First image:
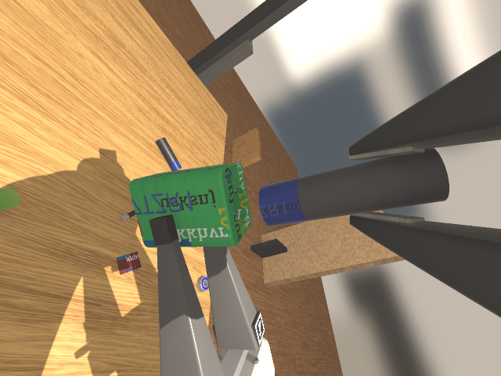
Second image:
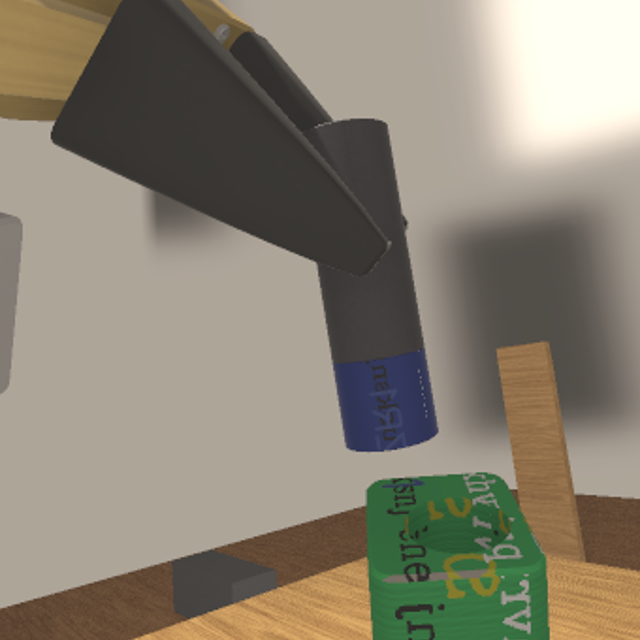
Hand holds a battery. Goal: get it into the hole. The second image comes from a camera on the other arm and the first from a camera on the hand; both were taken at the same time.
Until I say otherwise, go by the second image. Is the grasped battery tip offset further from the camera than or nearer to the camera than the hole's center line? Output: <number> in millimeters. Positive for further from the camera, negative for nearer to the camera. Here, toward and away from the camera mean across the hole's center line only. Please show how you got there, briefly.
The second image: tip at (392, 439), hole at (456, 523)
The first image: tip at (267, 206), hole at (240, 205)
Let g be the gap along the axis, d the offset away from the second image's camera, and s the offset to the right in the second image
s ≈ -13.2 mm
In the second image it looks 17.2 mm out along the axis: 0.88 g + 0.48 d + 0.02 s = 17.2
In the first image it looks 1.3 mm across the axis (down is positive): -0.98 d - 0.19 s = 1.3
Solving: g = 19.2 mm, d = 1.2 mm
Answer: 1.2
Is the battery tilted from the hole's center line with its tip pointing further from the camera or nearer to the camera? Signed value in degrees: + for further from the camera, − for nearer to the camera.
-8
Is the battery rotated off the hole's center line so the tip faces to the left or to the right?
Right
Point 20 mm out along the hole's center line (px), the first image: (273, 203)
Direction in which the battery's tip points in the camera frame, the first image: [-0.88, 0.21, 0.42]
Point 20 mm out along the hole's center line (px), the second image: (452, 435)
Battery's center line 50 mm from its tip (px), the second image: (356, 218)
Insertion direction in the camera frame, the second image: [0.06, 0.99, 0.09]
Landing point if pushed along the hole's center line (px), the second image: (397, 521)
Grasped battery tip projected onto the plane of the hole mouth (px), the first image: (232, 208)
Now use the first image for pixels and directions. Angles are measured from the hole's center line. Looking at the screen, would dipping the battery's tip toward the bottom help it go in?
No
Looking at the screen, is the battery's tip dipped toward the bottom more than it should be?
Yes
